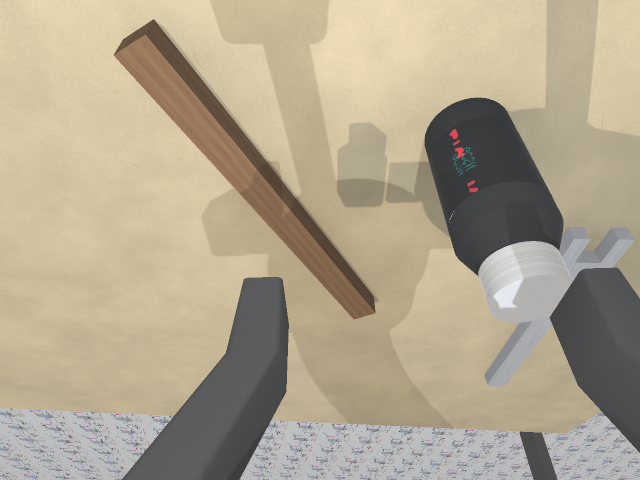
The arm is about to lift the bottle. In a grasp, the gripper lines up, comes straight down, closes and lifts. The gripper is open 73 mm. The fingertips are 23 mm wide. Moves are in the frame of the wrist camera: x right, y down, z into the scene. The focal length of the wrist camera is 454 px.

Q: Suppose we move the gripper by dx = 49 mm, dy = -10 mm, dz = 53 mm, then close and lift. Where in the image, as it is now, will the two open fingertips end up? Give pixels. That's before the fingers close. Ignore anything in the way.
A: (425, 258) and (618, 253)

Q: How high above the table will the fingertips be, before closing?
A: 70 mm

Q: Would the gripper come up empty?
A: No.

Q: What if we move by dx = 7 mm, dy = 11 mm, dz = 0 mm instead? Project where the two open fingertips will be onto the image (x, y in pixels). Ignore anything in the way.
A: (313, 346) and (590, 338)

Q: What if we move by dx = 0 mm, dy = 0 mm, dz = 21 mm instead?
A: (291, 293) and (526, 287)

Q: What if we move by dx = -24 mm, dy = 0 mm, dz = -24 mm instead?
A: (164, 319) and (512, 310)

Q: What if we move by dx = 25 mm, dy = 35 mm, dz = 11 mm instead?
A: (377, 417) and (630, 411)

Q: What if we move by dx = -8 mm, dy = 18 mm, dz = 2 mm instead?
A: (256, 369) and (527, 362)

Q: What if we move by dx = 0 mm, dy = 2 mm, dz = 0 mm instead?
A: (286, 312) and (563, 305)

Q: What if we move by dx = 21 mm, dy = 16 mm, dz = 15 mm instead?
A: (362, 351) and (609, 345)

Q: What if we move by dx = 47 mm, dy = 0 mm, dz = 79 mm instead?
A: (406, 278) and (574, 273)
